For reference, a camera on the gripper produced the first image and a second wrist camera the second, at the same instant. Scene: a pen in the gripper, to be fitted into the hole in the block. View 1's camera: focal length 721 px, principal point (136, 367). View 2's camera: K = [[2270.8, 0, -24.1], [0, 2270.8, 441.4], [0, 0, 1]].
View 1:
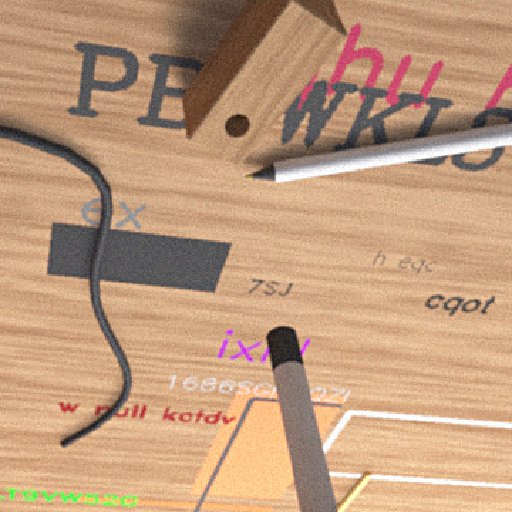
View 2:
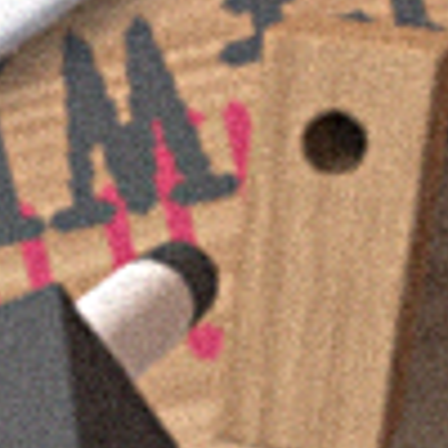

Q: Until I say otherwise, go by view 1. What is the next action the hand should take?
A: It's lined up and straight, so push it straight in.
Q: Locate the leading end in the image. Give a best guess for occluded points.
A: (280, 332)
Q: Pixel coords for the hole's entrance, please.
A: (237, 125)
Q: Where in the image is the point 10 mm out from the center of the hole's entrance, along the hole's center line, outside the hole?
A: (241, 143)
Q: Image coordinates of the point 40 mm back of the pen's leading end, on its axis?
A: (311, 475)
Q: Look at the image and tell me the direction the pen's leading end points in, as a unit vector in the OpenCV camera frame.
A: [-0.03, -0.78, 0.63]
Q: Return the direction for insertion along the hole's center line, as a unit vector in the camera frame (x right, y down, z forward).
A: [-0.03, -0.78, 0.63]
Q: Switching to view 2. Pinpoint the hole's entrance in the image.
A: (335, 144)
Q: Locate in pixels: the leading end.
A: (180, 280)
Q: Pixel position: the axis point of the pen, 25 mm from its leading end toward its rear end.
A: (108, 341)
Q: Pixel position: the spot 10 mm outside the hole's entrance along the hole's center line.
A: (322, 155)
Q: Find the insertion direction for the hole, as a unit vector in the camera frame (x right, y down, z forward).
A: [0.29, -0.25, 0.92]
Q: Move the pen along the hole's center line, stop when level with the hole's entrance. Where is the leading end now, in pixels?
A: (335, 144)
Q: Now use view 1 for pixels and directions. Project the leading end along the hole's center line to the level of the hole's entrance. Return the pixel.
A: (237, 125)
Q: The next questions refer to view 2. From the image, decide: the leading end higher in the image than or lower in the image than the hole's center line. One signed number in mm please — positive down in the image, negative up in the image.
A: 0.1
